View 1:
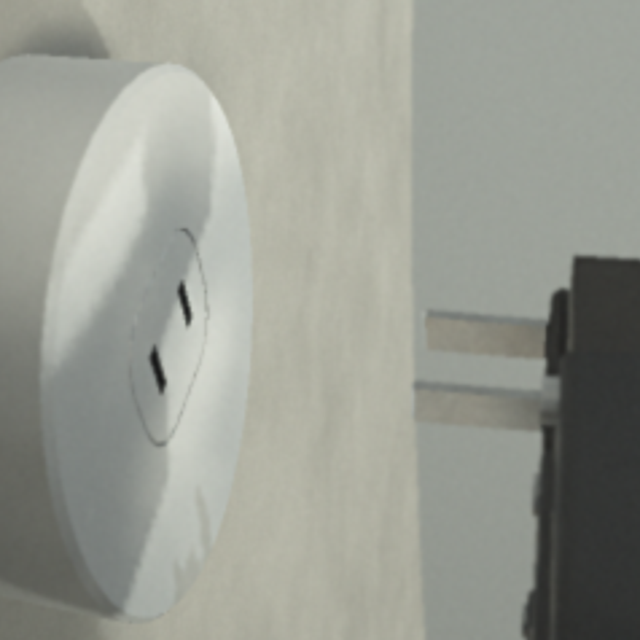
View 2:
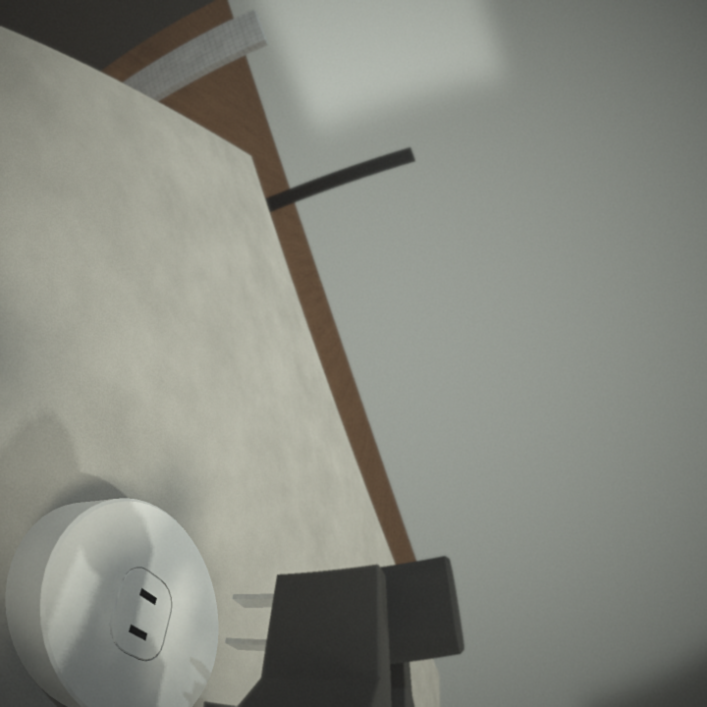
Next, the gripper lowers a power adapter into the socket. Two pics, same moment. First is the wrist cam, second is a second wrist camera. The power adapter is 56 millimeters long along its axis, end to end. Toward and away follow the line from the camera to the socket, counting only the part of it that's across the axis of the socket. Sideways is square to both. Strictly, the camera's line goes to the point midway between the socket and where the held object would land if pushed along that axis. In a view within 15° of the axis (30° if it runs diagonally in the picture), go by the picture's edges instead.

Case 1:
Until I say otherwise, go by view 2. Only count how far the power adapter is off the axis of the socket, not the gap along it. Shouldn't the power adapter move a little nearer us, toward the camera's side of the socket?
Yes
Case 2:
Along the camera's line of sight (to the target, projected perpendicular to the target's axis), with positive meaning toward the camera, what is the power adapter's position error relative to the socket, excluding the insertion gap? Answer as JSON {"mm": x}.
{"mm": -0.8}
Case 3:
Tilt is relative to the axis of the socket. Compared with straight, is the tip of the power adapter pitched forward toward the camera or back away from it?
The tip is pitched forward toward the camera.
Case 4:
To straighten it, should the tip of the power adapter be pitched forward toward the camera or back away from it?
The tip should be pitched back away from the camera.
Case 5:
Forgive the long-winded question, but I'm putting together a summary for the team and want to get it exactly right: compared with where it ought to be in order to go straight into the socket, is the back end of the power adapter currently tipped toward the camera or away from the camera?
Away
